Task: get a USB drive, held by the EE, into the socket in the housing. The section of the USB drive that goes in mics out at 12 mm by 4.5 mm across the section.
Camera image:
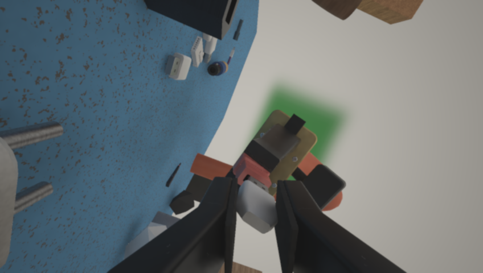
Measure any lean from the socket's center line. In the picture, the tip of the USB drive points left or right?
right

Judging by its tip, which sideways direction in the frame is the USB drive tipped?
Right

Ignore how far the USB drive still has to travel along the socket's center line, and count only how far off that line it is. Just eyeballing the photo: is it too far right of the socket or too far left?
It's too far right.

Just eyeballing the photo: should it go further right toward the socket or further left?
It should go further left.

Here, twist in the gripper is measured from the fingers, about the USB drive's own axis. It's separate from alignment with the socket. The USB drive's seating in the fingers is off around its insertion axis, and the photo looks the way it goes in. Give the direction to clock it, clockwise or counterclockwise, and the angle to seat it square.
counterclockwise, 32.0°

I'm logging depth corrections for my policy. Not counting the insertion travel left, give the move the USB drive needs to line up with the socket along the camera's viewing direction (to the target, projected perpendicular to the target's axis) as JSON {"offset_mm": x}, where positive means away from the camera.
{"offset_mm": 2}

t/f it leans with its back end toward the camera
true
